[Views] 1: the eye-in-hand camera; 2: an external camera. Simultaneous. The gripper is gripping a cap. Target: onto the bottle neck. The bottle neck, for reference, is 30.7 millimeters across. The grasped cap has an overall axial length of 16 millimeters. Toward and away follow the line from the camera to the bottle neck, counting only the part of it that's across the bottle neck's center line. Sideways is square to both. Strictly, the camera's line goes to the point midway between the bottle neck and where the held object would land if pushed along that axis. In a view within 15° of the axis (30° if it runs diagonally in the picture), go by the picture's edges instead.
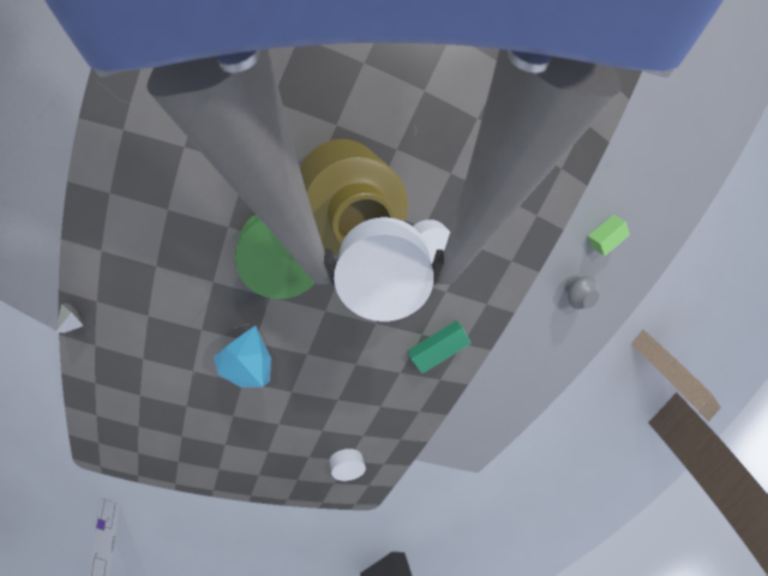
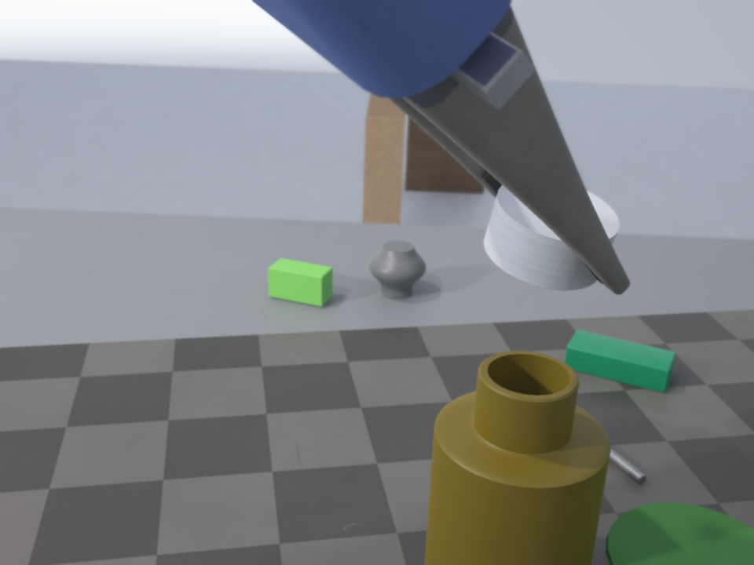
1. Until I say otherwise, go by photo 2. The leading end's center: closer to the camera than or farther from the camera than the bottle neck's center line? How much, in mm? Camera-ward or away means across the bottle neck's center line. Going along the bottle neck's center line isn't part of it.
closer, 1 mm

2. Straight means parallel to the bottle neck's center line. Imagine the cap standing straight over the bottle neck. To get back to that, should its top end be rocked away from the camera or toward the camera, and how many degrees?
Away from the camera, 9.4 degrees.

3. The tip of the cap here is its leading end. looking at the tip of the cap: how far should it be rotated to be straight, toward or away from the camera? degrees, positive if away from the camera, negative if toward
-9.4°

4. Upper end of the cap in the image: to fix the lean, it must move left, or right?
left

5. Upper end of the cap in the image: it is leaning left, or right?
right

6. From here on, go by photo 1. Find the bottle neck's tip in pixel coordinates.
(365, 224)

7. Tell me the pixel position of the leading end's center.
(383, 259)

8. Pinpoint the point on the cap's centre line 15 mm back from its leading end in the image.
(383, 279)

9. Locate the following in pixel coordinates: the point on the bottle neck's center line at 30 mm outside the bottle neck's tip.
(379, 251)

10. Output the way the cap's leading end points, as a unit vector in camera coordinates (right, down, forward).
[0.00, -0.51, 0.86]

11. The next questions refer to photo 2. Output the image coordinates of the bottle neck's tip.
(528, 373)

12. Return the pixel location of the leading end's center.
(542, 255)

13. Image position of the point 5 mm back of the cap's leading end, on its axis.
(547, 240)

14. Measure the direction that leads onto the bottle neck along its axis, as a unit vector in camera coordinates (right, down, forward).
[-0.03, 0.91, 0.40]

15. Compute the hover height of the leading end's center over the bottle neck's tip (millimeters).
40 mm

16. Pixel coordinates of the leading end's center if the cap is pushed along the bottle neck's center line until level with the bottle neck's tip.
(527, 375)

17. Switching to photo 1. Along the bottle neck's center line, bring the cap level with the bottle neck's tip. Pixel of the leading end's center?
(363, 223)
